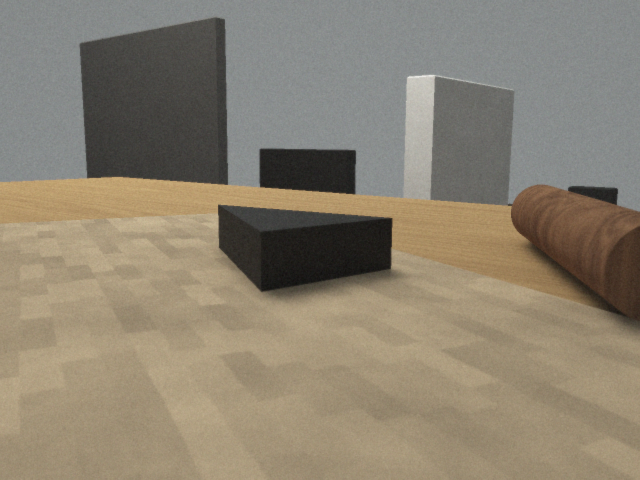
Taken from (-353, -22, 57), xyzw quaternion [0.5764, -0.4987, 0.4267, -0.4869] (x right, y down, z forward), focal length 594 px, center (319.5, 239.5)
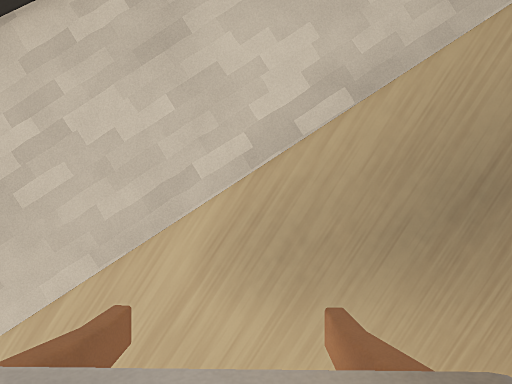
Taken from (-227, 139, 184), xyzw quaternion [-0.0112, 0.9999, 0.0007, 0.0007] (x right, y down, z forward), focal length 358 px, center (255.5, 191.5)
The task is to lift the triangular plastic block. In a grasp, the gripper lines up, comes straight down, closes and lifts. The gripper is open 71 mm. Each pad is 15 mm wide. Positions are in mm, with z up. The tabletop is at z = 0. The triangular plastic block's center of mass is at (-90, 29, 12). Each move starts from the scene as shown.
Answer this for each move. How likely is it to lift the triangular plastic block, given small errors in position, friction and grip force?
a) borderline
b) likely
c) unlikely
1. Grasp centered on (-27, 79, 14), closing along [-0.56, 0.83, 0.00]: c
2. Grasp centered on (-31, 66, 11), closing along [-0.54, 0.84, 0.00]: c
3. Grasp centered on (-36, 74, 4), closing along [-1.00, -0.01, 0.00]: c
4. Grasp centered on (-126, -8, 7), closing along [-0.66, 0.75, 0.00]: c
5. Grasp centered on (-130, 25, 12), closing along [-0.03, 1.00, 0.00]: a
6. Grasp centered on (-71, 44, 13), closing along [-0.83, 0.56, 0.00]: b
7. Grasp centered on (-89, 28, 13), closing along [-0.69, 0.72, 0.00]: b
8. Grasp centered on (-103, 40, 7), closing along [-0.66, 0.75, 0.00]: c
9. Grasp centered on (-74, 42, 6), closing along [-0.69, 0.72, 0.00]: b
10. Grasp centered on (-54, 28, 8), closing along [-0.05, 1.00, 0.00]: c
